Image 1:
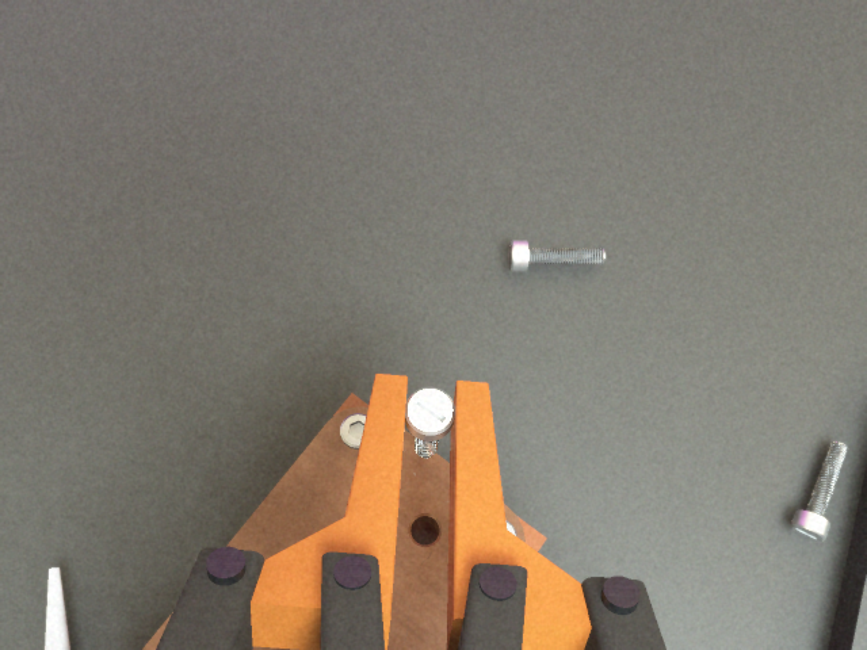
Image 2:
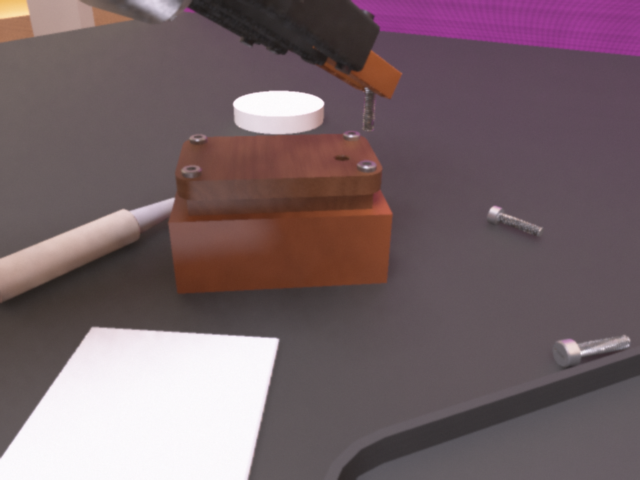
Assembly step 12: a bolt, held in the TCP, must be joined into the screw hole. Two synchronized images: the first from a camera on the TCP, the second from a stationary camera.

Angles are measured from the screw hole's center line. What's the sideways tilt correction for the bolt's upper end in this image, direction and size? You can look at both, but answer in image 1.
Right, 2°
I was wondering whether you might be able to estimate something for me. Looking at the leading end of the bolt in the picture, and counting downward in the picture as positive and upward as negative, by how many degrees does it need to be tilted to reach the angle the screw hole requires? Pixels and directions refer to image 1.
-2°
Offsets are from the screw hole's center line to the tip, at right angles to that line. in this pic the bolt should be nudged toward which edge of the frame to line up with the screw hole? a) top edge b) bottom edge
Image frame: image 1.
b
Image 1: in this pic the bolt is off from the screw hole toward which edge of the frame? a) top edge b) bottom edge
a
